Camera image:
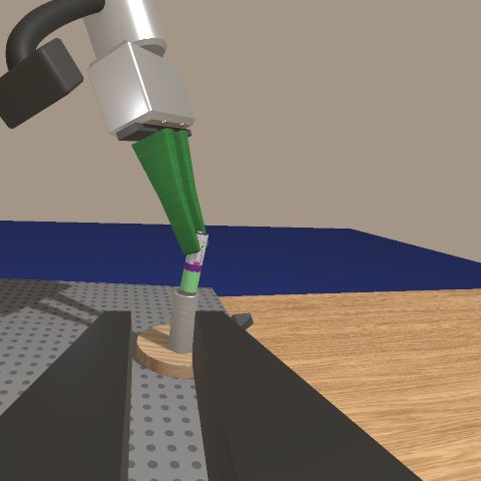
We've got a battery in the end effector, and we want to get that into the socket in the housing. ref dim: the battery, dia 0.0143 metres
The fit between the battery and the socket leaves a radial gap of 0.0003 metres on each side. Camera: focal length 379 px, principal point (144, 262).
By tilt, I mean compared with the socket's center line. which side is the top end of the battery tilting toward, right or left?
right
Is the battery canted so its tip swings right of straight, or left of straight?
Left
